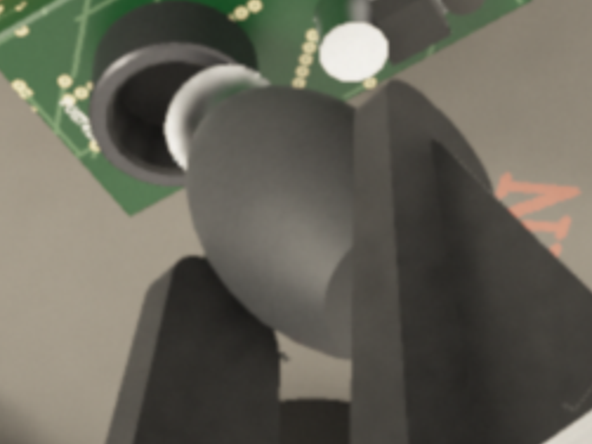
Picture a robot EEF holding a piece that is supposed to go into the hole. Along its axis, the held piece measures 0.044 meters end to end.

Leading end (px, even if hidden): (223, 121)
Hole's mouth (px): (176, 119)
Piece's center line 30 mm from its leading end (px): (327, 227)
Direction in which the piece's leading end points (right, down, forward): [-0.37, -0.29, 0.88]
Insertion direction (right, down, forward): [-0.10, -0.55, 0.83]
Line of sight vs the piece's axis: 25 degrees
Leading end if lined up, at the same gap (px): (176, 132)
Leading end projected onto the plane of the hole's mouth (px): (222, 108)

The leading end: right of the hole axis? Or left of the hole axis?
Right

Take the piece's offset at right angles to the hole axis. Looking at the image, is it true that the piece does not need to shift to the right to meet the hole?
Yes

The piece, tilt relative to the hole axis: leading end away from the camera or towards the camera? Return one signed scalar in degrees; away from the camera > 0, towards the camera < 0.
16

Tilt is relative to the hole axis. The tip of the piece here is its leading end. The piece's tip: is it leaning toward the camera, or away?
away

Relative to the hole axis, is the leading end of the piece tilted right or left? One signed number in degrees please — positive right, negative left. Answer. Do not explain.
-16

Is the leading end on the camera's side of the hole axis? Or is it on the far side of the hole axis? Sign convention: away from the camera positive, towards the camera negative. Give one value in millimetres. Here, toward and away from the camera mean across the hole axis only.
-1

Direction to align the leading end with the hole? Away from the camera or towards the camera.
Away
